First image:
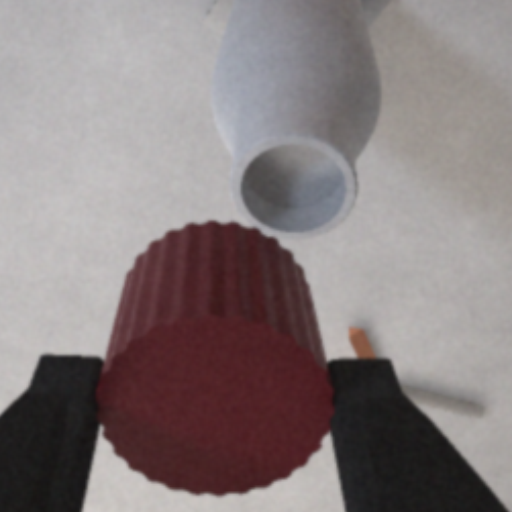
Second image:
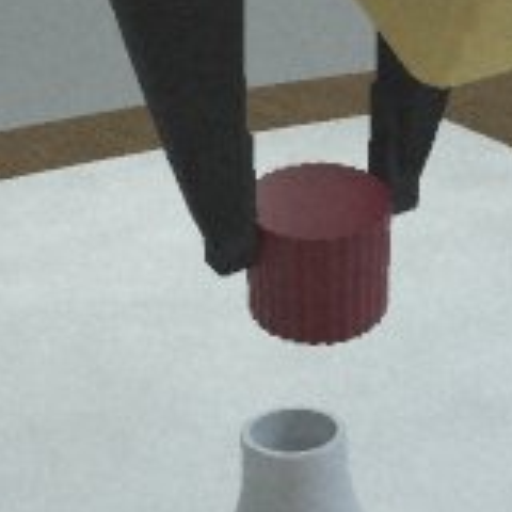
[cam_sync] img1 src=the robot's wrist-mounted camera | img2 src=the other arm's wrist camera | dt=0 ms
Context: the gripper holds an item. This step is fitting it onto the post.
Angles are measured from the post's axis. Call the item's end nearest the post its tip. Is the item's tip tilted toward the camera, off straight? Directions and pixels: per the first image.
No.
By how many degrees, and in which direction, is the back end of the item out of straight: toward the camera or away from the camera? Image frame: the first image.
13°, toward the camera
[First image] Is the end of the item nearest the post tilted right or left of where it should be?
left
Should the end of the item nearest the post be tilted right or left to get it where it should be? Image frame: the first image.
right
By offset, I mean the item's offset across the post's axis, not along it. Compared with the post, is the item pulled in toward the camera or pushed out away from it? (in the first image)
Pushed out
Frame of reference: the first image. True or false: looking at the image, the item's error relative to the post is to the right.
False
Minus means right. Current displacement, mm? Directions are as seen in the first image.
12.7 mm
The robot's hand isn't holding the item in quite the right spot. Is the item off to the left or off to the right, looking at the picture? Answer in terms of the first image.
It's off to the left.
